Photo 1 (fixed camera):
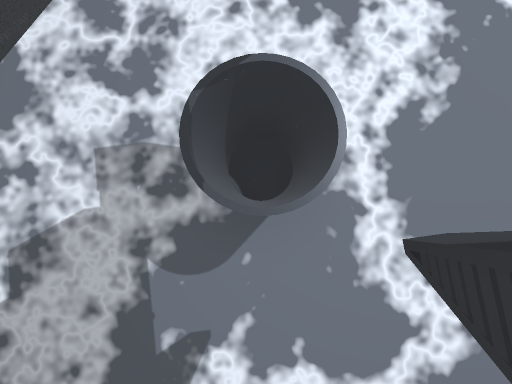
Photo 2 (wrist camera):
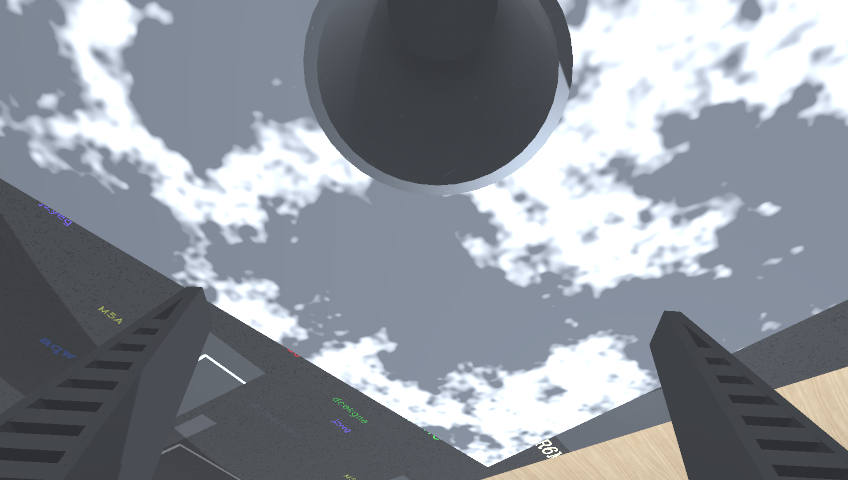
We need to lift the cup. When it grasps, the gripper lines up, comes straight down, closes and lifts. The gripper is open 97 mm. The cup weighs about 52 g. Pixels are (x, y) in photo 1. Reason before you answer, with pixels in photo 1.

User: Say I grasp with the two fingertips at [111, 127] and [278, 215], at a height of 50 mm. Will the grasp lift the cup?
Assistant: Way in: a finger hits the cup at [287, 203].
Answer: No
